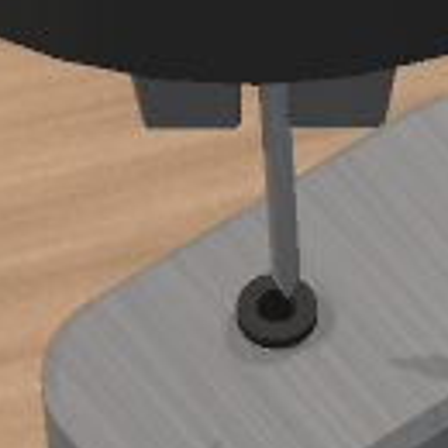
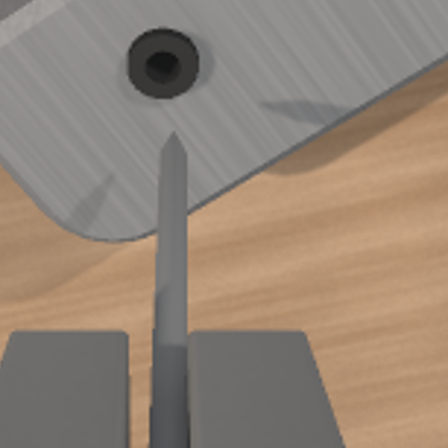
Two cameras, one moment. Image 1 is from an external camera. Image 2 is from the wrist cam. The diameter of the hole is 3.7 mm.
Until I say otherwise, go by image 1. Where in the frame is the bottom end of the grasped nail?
[287, 296]
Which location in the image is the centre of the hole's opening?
[276, 305]
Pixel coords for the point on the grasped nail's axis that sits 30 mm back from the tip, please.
[274, 100]
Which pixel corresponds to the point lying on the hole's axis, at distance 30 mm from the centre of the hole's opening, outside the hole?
[271, 107]
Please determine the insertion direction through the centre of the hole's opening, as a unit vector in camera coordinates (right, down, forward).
[-0.03, 0.54, 0.84]
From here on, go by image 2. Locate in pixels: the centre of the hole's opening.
[162, 67]
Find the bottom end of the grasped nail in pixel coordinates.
[173, 133]
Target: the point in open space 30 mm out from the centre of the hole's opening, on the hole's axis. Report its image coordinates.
[164, 256]
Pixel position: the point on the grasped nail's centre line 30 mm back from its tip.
[169, 364]
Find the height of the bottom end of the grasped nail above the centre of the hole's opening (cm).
0.67 cm
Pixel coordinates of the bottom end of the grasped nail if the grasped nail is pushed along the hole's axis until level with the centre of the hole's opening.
[172, 98]
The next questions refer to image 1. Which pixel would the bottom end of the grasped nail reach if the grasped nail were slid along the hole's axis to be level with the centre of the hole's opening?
[288, 338]
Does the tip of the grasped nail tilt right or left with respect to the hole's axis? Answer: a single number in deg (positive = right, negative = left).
1
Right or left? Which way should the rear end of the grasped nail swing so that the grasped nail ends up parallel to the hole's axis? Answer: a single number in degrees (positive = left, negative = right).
-1
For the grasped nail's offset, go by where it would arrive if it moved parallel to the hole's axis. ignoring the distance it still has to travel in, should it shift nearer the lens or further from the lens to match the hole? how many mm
further from the lens, 3.5 mm
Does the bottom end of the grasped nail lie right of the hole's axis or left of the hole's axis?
right
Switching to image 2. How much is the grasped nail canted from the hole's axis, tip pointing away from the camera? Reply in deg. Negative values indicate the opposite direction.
-1
